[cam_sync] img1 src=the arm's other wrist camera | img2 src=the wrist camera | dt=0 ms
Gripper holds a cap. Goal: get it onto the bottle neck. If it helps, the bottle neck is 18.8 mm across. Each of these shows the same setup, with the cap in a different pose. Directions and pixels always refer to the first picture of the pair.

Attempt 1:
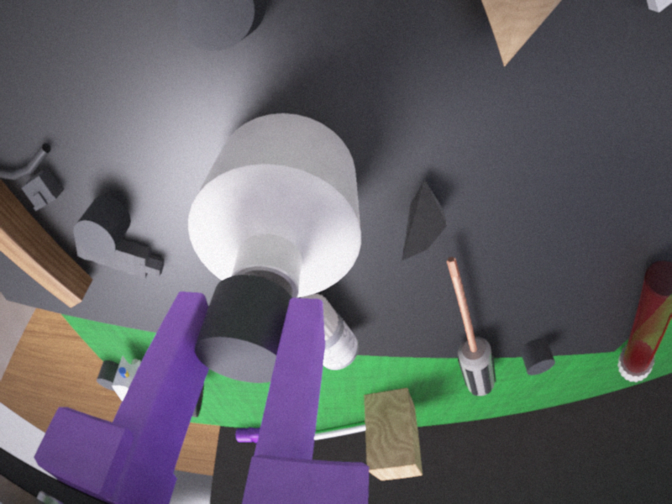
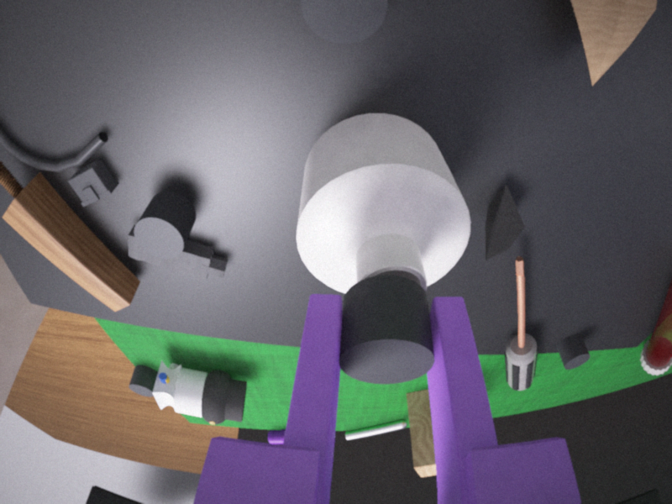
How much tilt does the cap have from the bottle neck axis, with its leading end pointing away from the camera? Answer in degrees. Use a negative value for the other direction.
-2
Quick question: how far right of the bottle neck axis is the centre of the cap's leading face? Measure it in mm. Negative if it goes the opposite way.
-2
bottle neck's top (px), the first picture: [263, 290]

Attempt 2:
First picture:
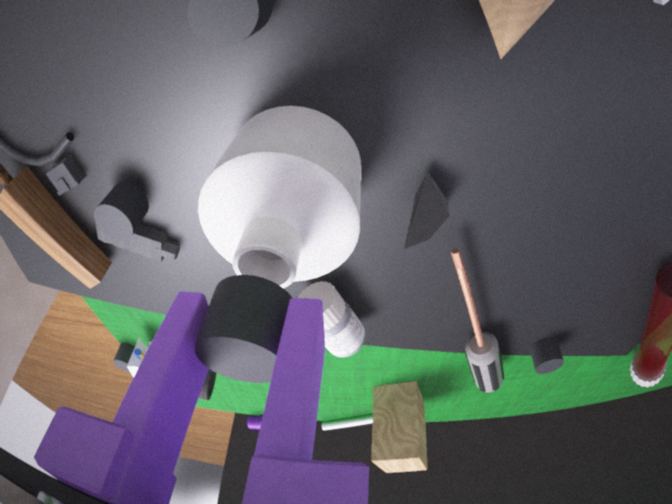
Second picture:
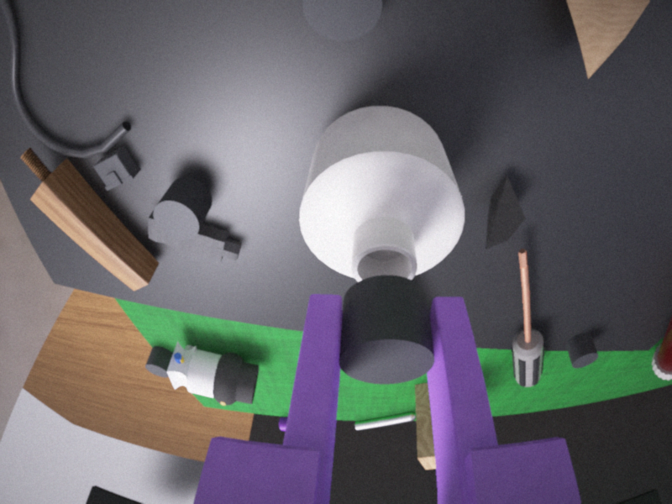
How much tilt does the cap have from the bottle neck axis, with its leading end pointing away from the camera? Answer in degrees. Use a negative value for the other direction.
0
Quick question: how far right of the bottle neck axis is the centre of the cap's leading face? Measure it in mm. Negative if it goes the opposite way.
0
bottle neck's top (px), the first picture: [263, 269]
